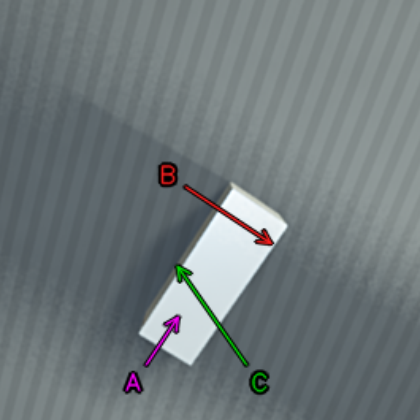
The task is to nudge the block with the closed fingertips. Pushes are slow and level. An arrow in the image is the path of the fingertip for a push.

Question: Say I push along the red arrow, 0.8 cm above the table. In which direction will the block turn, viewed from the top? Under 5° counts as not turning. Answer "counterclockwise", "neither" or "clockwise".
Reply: clockwise

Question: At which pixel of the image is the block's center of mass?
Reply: (210, 272)

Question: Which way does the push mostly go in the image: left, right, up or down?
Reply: right

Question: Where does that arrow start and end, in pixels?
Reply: From (185, 186) to (270, 243)
